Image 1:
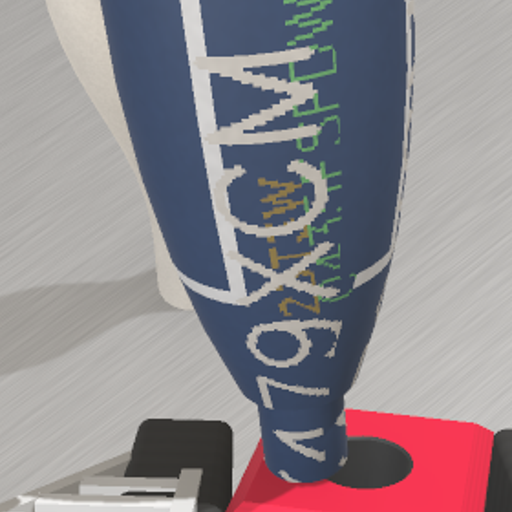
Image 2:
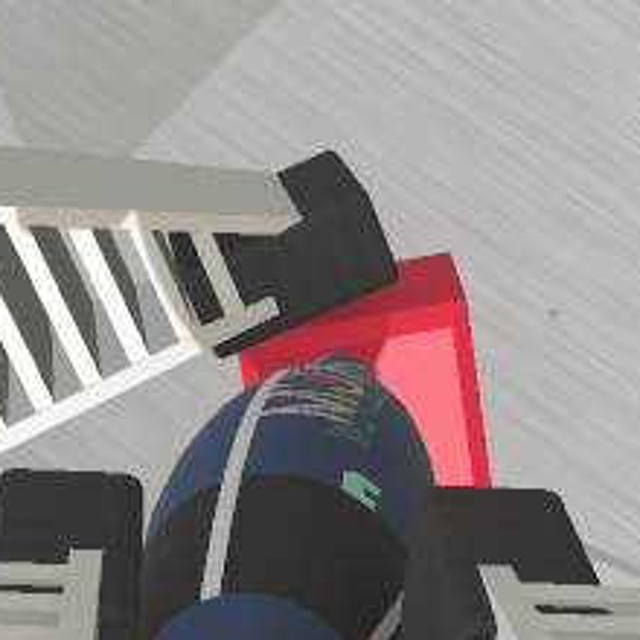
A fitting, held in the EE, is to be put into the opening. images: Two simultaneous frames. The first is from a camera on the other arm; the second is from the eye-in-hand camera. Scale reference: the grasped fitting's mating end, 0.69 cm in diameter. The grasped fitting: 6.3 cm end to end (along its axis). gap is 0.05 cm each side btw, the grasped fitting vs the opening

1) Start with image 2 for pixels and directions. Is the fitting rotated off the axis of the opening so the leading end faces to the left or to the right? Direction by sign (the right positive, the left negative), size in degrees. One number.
7

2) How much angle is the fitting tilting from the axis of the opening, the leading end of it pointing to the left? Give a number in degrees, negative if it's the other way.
-7

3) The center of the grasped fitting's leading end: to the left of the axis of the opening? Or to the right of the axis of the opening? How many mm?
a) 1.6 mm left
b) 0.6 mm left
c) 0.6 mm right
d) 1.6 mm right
a

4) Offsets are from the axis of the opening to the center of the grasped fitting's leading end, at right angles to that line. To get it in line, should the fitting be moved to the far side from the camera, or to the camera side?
To the far side from the camera, 4.5 mm.

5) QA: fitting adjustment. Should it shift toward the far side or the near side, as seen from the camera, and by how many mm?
Far side, 4.5 mm

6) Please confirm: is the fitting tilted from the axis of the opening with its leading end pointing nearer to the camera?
No

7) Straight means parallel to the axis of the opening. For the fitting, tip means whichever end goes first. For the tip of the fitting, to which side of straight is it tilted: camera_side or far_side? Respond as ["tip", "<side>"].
["tip", "far_side"]

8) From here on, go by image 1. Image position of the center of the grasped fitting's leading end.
(306, 457)

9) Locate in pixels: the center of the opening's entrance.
(362, 461)

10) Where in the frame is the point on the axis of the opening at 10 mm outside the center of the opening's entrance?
(368, 353)

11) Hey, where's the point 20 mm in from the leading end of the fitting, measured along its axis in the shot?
(283, 239)

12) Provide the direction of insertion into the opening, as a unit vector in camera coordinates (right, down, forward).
[0.00, 0.84, 0.54]

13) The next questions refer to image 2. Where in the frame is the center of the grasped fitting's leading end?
(340, 391)

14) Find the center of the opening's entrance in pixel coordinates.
(365, 434)

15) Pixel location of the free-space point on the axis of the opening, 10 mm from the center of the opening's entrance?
(372, 479)

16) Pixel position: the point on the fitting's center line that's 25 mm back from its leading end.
(310, 492)

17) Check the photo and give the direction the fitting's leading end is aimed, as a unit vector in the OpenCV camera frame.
[0.18, -0.39, 0.90]

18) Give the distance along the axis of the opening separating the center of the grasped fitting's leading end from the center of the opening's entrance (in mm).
0.6

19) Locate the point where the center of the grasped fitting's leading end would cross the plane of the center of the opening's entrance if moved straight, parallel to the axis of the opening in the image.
(340, 389)

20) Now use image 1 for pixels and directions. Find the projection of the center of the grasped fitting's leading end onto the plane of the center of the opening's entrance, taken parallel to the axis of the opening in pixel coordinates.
(306, 464)

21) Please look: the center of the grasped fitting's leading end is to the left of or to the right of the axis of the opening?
Left

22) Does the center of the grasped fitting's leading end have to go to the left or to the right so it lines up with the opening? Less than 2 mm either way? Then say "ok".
Right

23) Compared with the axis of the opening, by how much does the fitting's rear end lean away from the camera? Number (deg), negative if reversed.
-6

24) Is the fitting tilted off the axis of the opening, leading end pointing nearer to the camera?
No
